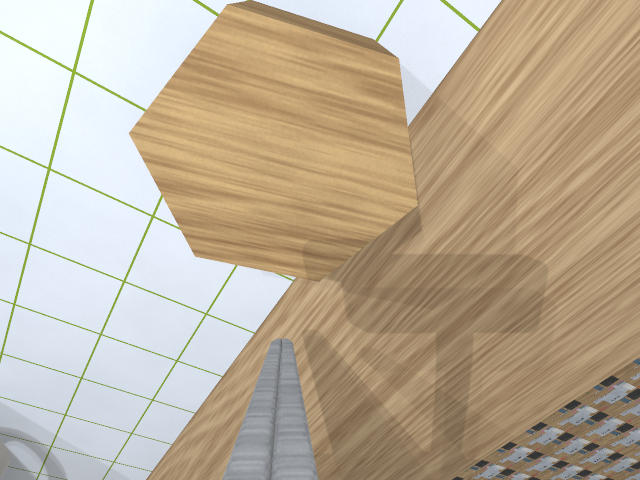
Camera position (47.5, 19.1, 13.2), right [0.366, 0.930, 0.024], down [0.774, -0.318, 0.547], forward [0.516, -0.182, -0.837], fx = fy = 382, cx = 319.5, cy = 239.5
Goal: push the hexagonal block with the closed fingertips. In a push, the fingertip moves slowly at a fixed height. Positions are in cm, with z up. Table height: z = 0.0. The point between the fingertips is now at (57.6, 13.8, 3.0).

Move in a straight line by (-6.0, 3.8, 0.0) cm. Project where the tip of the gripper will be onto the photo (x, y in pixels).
(315, 174)

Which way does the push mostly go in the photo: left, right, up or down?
up

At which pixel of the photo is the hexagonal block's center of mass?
(286, 145)

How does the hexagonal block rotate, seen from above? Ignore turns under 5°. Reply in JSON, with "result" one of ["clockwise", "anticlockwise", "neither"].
{"result": "anticlockwise"}
